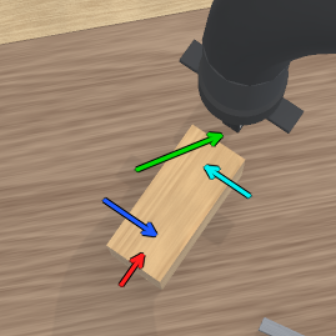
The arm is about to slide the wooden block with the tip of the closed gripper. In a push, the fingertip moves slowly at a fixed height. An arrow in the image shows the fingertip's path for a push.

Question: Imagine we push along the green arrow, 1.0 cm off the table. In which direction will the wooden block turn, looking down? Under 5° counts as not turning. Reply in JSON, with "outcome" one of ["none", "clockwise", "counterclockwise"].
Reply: {"outcome": "clockwise"}

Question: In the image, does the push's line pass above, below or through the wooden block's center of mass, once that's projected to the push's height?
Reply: Above it

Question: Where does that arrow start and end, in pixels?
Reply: From [137, 169] to [220, 135]
